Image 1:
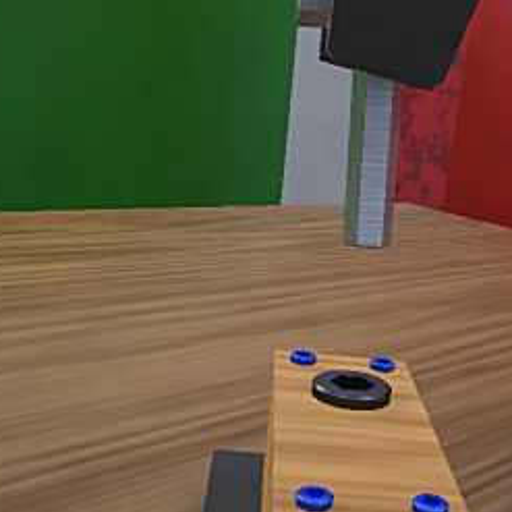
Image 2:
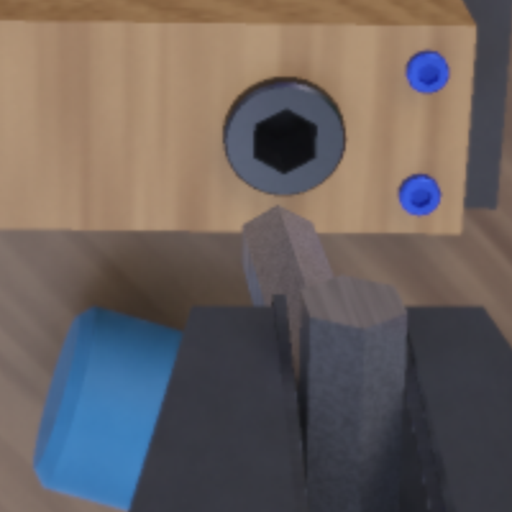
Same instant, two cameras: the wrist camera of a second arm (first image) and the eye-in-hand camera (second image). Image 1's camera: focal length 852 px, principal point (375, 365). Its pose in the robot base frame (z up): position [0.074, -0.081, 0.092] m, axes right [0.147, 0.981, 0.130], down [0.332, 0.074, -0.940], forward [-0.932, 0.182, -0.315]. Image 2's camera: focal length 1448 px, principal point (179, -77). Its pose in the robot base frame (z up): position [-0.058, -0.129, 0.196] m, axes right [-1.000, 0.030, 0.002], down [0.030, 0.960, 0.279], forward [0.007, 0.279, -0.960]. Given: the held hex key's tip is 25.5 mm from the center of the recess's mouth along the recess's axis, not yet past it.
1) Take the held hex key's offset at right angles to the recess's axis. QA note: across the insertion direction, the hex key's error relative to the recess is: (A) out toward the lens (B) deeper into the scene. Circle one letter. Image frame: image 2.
A

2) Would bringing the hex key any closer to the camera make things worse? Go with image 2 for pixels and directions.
Yes

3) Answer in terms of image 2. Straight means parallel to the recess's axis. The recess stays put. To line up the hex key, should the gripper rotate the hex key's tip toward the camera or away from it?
Rotate the tip 2.2° toward the camera.

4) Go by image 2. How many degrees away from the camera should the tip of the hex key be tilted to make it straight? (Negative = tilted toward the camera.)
-2.2°

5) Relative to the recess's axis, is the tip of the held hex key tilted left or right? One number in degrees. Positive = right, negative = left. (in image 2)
-4.9

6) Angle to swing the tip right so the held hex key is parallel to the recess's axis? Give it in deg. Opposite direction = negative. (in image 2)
+4.9

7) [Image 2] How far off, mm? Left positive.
2.5 mm

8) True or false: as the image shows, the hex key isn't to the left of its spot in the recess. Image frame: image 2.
False
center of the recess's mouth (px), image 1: (352, 383)
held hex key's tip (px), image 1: (366, 245)
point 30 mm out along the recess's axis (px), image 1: (374, 217)
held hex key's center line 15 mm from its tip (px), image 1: (372, 153)
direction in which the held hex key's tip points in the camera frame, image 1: [-0.07, 0.97, 0.25]
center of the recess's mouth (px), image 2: (285, 141)
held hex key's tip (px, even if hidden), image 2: (276, 240)
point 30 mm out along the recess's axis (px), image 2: (307, 272)
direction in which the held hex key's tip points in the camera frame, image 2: [-0.08, -0.23, 0.97]
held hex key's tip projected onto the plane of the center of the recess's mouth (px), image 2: (262, 133)
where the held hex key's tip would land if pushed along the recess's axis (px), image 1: (348, 388)

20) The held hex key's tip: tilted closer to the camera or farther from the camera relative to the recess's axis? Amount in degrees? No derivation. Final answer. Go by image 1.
4.0° closer

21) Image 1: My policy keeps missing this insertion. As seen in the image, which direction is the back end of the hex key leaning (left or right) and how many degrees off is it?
Left, 3.5 degrees

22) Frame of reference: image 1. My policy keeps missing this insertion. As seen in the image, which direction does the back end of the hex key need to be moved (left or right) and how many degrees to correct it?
Right, 3.5 degrees
